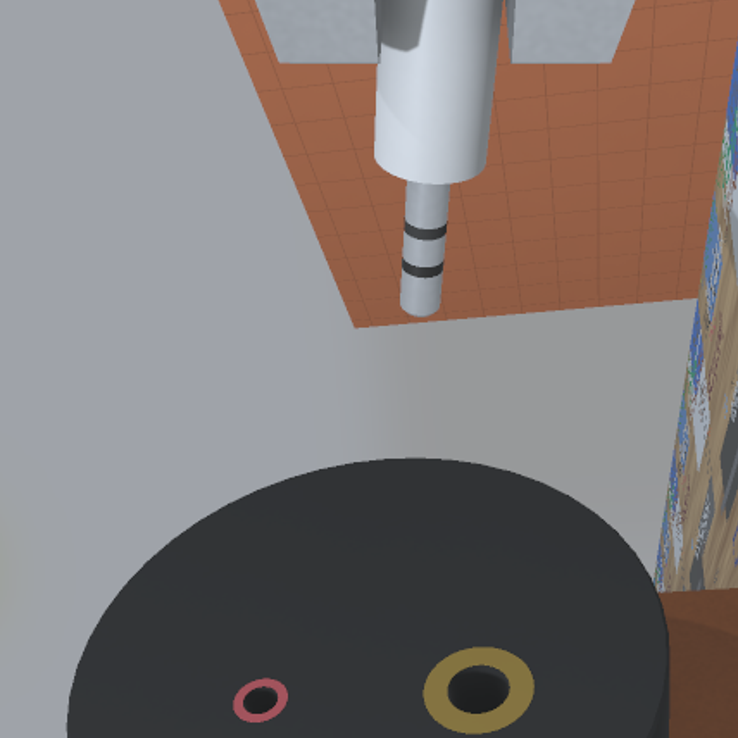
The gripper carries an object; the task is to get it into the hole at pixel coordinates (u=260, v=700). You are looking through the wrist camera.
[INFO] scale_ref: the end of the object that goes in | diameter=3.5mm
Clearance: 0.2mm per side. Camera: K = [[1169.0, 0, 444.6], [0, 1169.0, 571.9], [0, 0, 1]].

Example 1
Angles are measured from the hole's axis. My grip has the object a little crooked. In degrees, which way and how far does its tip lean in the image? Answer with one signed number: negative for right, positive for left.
11°
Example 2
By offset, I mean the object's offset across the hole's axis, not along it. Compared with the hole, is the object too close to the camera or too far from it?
Too far
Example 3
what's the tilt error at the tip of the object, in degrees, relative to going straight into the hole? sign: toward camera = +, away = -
-4°
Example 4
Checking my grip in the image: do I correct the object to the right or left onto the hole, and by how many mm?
Left, 24.2 mm
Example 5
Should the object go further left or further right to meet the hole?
left
